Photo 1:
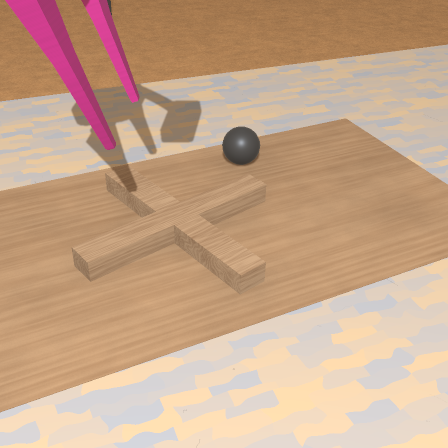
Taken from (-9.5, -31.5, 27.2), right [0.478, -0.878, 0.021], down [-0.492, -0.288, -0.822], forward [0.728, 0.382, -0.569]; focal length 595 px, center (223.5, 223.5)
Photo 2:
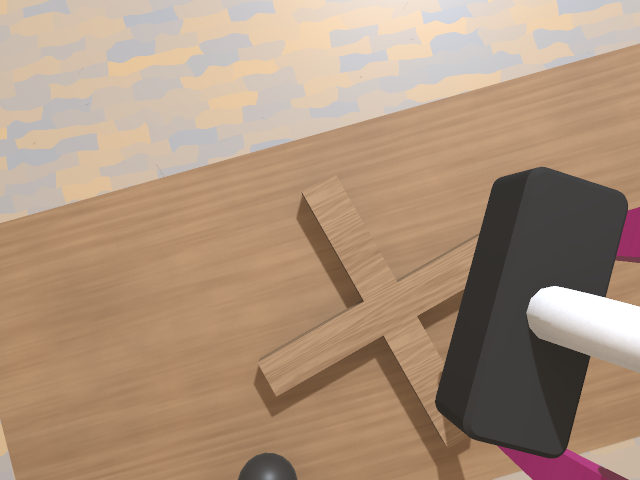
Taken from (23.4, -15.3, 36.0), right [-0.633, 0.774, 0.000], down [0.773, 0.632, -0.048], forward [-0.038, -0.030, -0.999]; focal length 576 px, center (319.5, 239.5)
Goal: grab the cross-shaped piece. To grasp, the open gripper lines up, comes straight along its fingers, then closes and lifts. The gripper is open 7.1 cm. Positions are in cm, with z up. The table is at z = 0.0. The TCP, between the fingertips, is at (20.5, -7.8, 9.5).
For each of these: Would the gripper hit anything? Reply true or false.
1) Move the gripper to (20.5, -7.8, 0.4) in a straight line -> true
